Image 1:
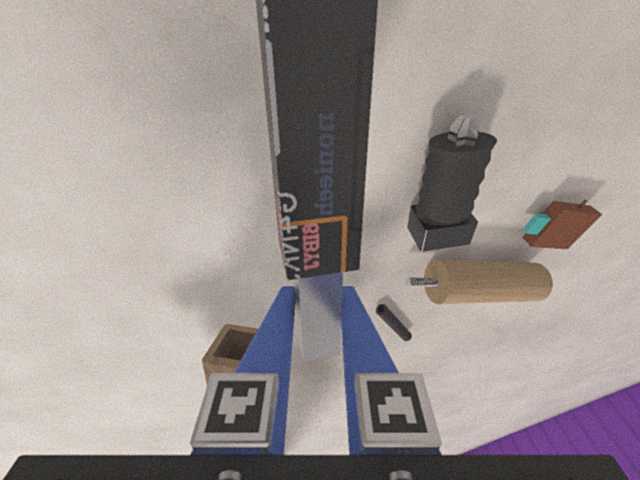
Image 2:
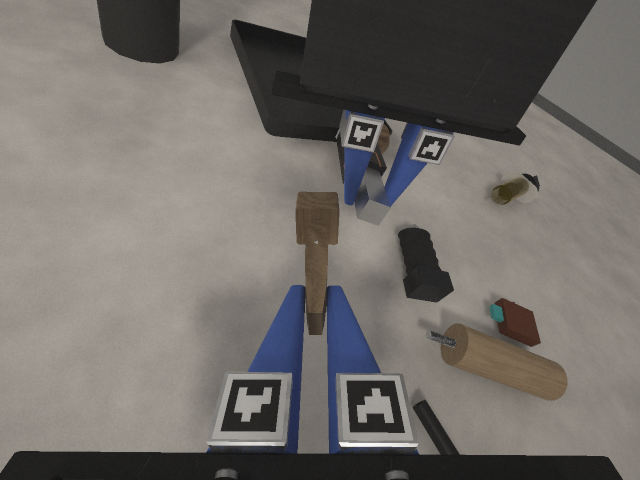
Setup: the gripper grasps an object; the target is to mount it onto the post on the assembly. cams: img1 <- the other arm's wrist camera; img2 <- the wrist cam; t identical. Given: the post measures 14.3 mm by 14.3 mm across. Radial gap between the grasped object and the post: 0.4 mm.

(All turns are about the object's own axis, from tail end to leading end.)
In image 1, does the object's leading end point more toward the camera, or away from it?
Toward
